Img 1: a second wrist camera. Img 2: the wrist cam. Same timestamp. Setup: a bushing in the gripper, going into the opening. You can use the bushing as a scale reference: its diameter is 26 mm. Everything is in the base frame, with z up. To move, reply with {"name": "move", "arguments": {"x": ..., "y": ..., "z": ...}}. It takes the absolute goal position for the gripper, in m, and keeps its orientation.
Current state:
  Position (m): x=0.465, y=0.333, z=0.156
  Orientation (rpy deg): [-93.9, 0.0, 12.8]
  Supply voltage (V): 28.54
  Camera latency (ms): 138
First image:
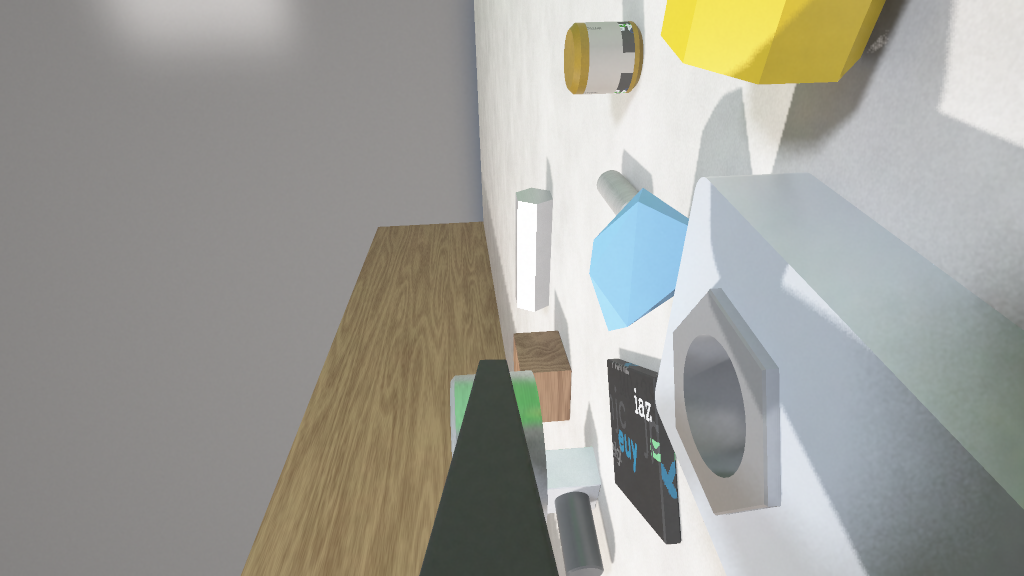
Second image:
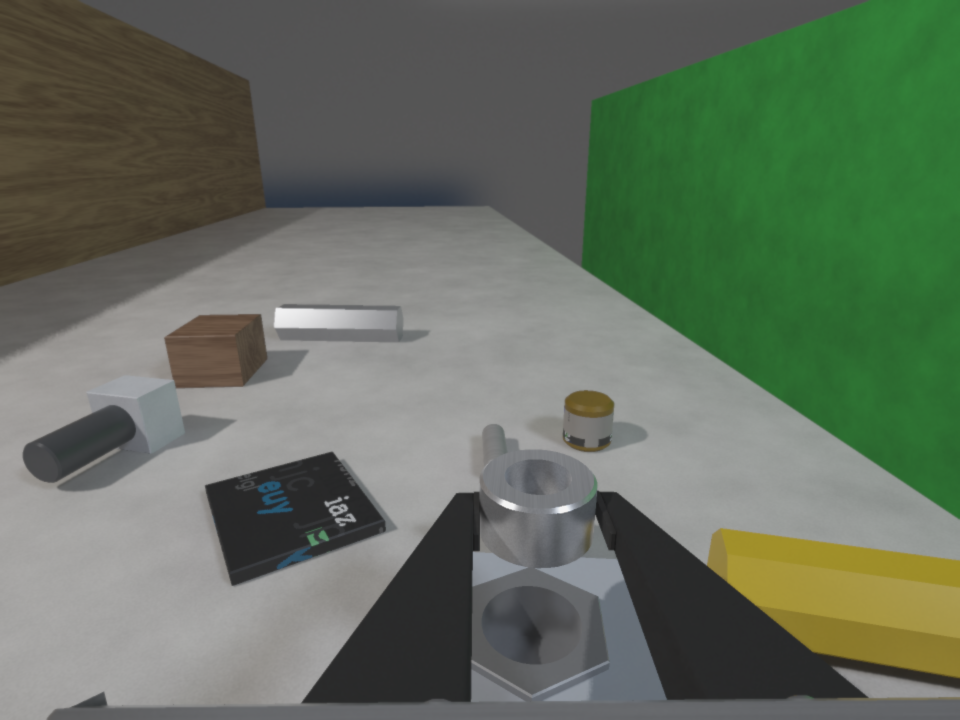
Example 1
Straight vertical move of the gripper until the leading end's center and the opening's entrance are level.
{"name": "move", "arguments": {"x": 0.465, "y": 0.333, "z": 0.122}}

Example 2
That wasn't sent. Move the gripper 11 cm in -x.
{"name": "move", "arguments": {"x": 0.355, "y": 0.333, "z": 0.156}}
